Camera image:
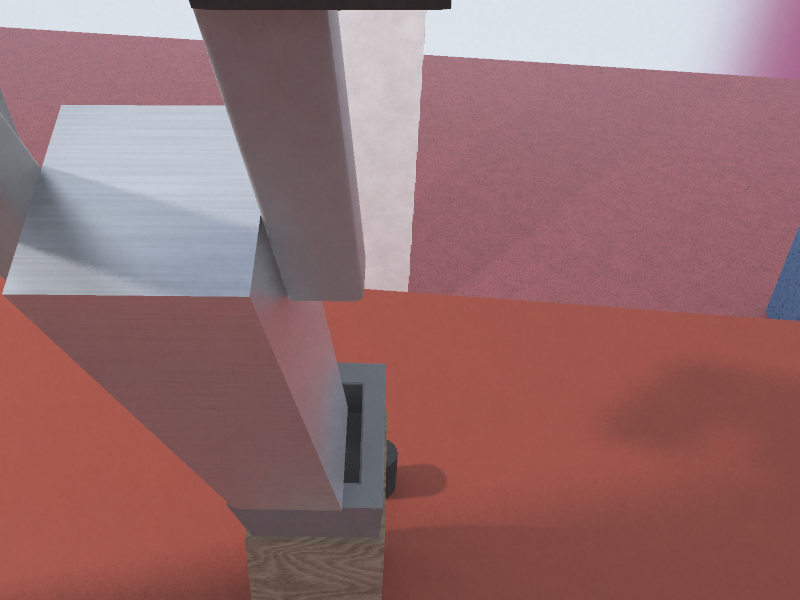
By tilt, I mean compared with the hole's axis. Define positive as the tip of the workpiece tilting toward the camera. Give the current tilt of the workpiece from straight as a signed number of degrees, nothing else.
2
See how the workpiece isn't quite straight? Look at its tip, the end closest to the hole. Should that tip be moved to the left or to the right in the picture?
Left
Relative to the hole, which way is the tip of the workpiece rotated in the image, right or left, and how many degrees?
Right, 3 degrees
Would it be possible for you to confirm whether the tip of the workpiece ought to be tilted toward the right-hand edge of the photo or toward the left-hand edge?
It ought to be tilted toward the left-hand edge.
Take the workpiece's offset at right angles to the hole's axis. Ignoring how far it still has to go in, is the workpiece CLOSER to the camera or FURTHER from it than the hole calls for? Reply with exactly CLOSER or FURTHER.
CLOSER
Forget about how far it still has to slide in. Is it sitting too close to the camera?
Yes
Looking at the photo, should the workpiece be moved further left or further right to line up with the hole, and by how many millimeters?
Further right, 7 mm
